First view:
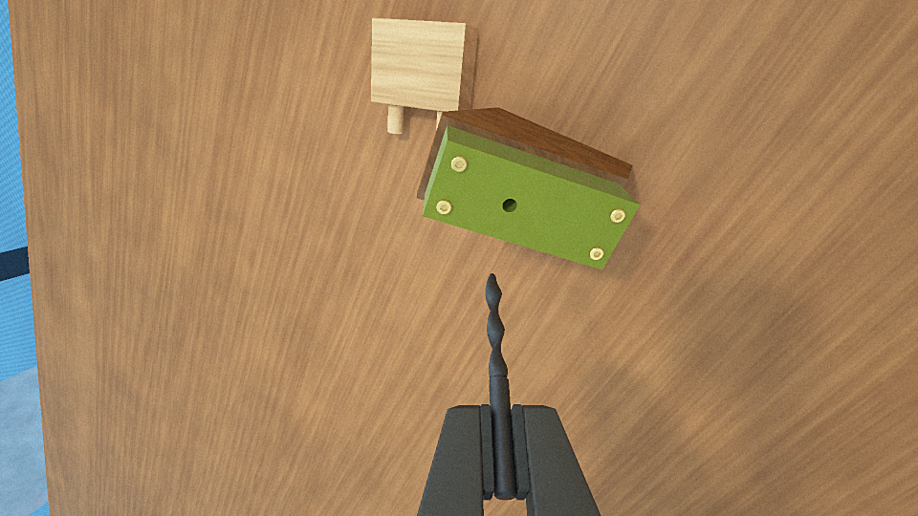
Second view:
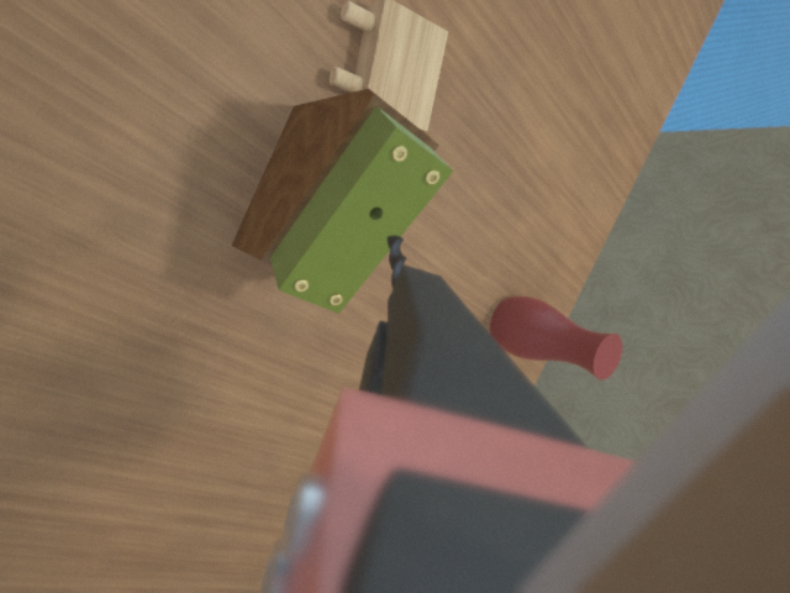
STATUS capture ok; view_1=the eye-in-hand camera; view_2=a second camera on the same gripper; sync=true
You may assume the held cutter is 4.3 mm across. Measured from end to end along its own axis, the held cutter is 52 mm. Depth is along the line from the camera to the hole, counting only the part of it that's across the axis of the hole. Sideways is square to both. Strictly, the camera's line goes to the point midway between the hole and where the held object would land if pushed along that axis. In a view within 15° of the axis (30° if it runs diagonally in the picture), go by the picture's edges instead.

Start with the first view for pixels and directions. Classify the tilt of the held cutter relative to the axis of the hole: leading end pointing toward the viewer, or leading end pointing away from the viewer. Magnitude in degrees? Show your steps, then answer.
Leading end at (492, 278)
50 mm back along its center line: (504, 482)
If it were straight, that would be at (522, 438)
The difference has a component of 52.9 px away from the viewer
At about 3.68 px/mm, that's 52.9 / 3.68 = 14.4 mm
Its tail end leans asin(14.4 / 50) = 17° that way, so its leading end points toward the viewer
=> Toward, 17°

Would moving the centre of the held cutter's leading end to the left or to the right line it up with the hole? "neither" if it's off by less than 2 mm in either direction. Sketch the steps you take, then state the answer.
Leading end at (492, 278), hole at (509, 205)
Gap along the axis ≈ 31.1 mm
Pushed straight in, it lands at (483, 228)
Its miss has a component of 31.0 px to the left
Scale that way ≈ 3.12 px/mm
Offset = 31.0 / 3.12 = 9.9 mm
=> Right

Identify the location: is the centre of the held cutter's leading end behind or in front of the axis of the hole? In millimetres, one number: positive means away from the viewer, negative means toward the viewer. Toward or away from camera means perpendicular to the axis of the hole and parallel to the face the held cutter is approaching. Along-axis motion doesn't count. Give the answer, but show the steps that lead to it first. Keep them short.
The first view: leading end at (492, 278), hole at (509, 205)
The second view: leading end at (395, 238), hole at (376, 213)
Let g be the gap along the axis, d the offset away from the first view's camera, and s the offset to the right in the first view
s ≈ -10.0 mm
In the first view it looks 16.7 mm out along the axis: 0.4 g + 0.91 d + 0.08 s = 16.7
In the second view it looks 8.0 mm out along the axis: 0.56 g - 0.44 d + 0.7 s = 8.0
Solving: g = 31.1 mm, d = 5.5 mm
=> 5.5

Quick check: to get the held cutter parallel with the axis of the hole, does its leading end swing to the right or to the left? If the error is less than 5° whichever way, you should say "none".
Left
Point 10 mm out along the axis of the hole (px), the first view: (514, 218)
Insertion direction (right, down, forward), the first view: [-0.03, -0.49, 0.87]
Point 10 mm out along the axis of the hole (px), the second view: (385, 229)
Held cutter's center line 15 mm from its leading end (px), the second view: (398, 266)
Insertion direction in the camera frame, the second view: [-0.33, -0.61, 0.72]
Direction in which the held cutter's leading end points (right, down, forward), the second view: [-0.05, -0.53, 0.85]
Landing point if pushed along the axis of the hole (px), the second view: (361, 186)
